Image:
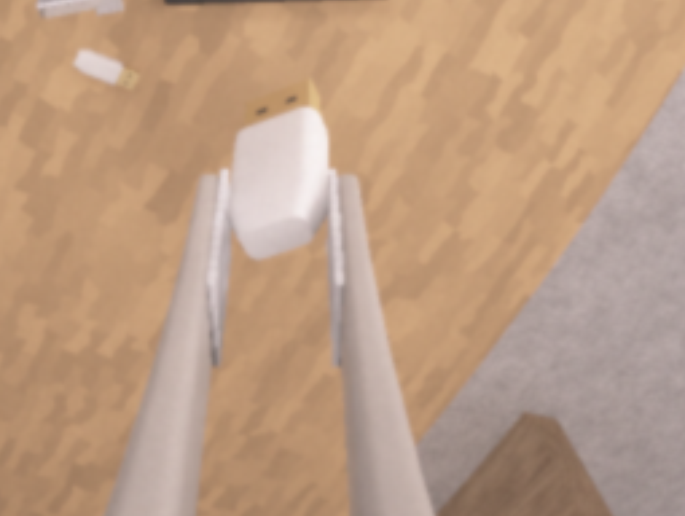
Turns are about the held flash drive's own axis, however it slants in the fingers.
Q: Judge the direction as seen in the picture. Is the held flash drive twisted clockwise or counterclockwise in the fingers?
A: counterclockwise
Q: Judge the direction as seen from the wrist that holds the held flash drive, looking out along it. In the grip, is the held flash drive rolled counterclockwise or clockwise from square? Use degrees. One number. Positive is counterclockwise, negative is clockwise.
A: +24
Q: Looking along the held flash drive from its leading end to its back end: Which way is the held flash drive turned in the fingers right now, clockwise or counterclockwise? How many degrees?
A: clockwise, 24°
